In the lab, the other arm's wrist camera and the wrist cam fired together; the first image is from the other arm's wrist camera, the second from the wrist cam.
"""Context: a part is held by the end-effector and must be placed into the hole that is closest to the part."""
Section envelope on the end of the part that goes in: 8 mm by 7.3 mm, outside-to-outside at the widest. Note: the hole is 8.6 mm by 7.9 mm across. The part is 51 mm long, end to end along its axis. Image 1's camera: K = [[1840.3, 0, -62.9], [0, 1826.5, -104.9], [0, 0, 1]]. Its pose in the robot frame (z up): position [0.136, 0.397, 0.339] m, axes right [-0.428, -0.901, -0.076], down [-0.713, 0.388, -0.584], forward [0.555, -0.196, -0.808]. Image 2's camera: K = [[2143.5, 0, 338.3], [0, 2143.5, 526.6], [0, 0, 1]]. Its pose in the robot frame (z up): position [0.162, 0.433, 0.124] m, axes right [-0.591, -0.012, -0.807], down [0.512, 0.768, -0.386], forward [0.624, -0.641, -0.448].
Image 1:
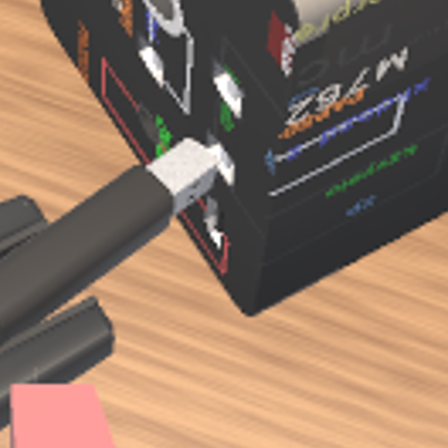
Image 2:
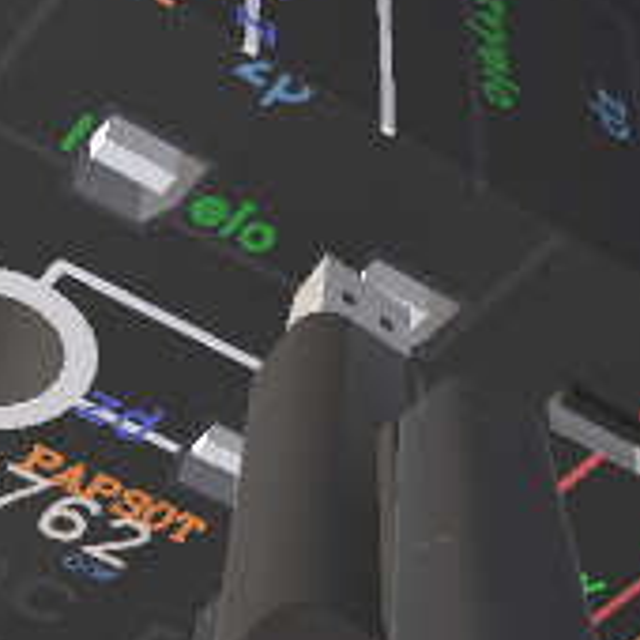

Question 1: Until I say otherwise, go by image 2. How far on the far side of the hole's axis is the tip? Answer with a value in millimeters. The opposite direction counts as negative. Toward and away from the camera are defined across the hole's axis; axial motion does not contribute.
-4.3
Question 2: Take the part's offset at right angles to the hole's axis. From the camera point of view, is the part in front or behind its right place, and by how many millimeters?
In front, 4.3 mm
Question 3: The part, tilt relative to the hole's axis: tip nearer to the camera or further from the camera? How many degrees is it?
further, 18 deg
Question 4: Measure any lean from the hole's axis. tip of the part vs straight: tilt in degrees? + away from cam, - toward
+18°
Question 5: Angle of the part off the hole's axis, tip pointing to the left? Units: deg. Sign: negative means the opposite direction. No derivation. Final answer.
-2
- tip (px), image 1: (201, 160)
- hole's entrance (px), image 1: (220, 158)
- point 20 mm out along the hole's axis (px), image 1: (121, 209)
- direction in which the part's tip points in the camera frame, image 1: [0.75, -0.43, 0.50]
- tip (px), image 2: (342, 315)
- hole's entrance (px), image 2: (389, 311)
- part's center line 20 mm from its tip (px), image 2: (333, 435)
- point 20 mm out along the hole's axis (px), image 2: (395, 493)
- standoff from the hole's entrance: 4.9 mm
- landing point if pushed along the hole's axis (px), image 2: (341, 273)
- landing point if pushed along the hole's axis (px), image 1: (225, 147)
